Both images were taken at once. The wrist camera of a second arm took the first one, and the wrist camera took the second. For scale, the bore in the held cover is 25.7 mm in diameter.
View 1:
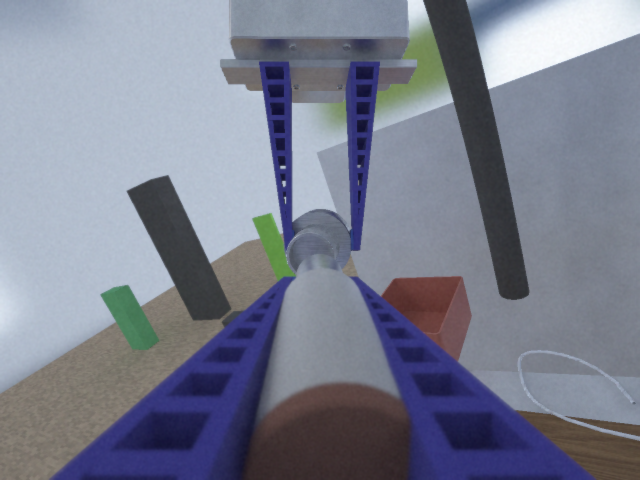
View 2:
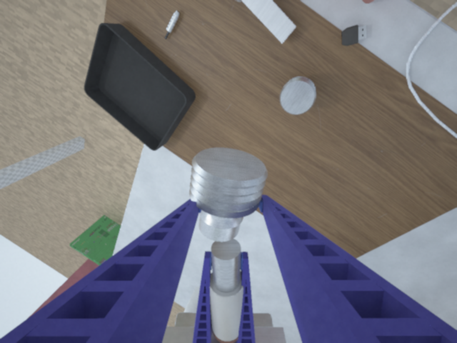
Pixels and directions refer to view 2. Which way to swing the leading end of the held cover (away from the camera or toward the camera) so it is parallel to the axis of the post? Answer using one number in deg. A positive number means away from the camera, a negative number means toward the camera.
-1
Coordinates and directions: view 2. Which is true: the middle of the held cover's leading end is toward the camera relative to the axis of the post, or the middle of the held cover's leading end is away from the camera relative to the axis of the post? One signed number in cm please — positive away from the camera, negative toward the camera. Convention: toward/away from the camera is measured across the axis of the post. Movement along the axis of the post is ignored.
-0.39
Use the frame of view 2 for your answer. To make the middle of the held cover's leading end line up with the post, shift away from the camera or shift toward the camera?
away
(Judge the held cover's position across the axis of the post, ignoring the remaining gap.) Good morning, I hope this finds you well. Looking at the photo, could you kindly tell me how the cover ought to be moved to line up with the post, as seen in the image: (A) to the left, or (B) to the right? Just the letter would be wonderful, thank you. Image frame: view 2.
B
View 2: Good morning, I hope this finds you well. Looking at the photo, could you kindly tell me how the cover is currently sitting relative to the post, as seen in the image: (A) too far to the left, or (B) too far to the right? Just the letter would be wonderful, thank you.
A
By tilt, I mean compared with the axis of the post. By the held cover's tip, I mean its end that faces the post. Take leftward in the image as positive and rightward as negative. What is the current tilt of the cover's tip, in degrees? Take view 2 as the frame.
10°
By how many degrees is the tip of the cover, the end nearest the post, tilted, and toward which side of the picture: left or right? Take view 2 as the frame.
10° to the left
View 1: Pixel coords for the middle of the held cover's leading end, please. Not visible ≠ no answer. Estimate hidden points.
(310, 256)
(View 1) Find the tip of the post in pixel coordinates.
(319, 276)
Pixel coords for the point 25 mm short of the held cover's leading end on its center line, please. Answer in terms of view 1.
(316, 247)
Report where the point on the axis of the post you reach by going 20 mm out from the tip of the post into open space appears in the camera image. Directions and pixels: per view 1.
(318, 266)
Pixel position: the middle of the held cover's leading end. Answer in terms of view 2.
(218, 226)
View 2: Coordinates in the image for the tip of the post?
(226, 247)
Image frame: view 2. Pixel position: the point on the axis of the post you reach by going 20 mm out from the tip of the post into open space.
(225, 228)
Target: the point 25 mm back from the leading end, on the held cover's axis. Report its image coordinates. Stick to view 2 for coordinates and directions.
(224, 198)
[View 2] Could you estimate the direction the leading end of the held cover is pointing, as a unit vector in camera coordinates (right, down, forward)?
[-0.16, 0.87, 0.47]
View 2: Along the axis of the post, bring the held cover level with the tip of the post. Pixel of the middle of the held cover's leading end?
(219, 252)
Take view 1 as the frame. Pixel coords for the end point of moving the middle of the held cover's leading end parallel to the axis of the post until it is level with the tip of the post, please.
(310, 268)
